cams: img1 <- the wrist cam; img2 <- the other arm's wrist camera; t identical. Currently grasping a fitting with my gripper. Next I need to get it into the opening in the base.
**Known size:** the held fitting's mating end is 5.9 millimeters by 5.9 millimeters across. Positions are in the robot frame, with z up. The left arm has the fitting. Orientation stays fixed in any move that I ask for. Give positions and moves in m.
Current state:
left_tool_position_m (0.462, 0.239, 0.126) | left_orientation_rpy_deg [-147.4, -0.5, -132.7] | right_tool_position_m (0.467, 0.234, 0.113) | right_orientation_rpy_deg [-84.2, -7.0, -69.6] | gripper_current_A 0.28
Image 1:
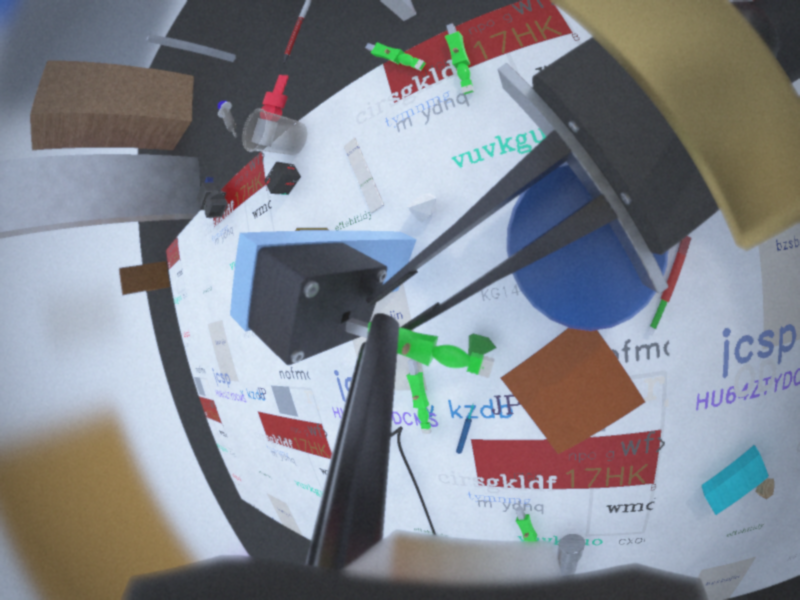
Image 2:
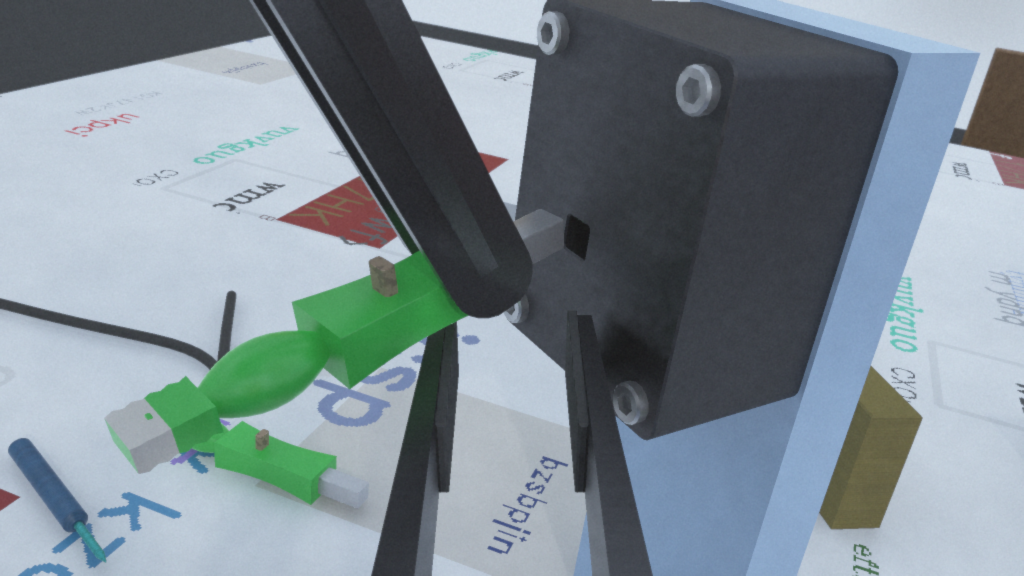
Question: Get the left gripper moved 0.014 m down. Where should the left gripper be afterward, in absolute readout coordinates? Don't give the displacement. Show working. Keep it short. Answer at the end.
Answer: Now at (0.462, 0.239, 0.126)
Move by (0.000, 0.000, -0.014)
x: 0.462 + 0.000 = 0.462
y: 0.239 + 0.000 = 0.239
z: 0.126 - 0.014 = 0.112
Answer: (0.462, 0.239, 0.112)
